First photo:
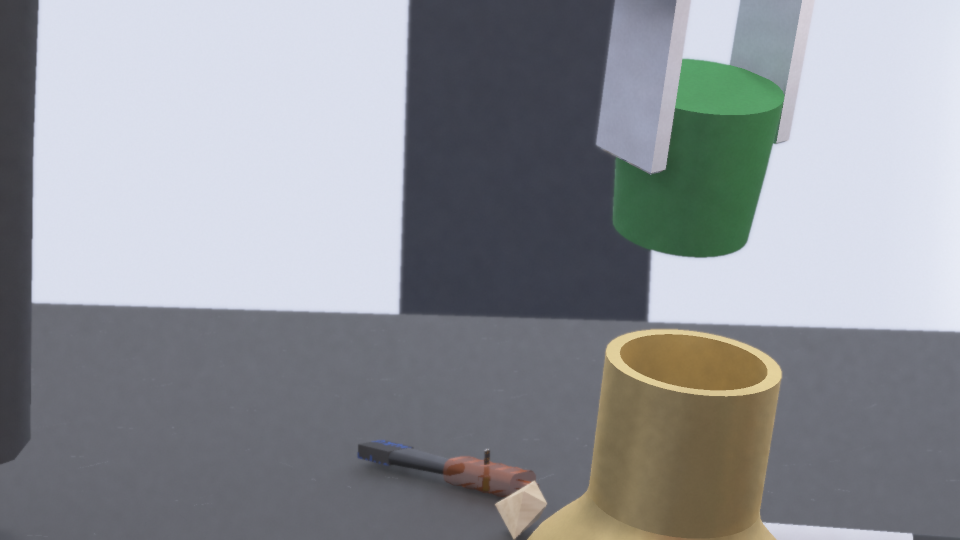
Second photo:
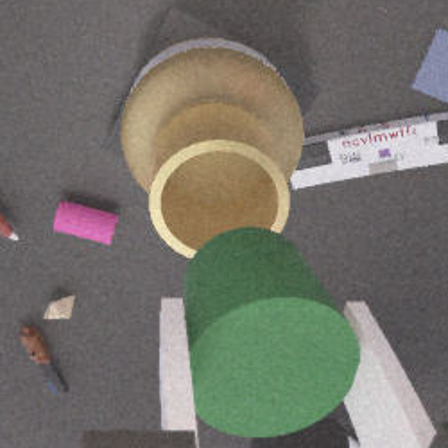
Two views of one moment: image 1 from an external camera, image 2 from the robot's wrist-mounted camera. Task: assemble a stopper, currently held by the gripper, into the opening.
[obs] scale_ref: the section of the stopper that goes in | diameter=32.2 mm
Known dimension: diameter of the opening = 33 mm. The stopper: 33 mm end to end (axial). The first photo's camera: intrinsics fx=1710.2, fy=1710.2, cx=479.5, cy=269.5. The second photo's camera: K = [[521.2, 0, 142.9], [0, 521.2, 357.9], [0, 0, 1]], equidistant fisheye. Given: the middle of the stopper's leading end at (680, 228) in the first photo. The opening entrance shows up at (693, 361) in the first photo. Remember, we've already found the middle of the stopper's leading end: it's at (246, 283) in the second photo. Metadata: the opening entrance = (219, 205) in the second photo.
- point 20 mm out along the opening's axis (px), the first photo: (705, 276)
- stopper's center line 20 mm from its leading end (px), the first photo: (693, 142)
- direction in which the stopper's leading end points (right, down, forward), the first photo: [-0.09, 0.90, 0.43]
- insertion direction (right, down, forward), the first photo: [-0.09, 0.94, 0.32]
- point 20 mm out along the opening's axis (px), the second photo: (223, 243)
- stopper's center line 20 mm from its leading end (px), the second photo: (261, 334)
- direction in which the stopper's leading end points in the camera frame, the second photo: [0.00, -0.63, 0.78]
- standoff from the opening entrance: 31 mm
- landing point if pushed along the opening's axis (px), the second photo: (237, 220)
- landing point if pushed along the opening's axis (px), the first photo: (662, 358)

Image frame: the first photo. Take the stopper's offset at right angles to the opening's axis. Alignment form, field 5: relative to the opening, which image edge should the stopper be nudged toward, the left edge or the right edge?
Right edge

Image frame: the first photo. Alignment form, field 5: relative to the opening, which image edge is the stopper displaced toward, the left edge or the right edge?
Left edge

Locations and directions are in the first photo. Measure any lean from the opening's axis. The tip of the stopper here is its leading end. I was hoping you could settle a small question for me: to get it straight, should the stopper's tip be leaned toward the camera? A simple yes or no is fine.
Yes

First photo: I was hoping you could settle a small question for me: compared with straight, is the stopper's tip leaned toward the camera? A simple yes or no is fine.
No
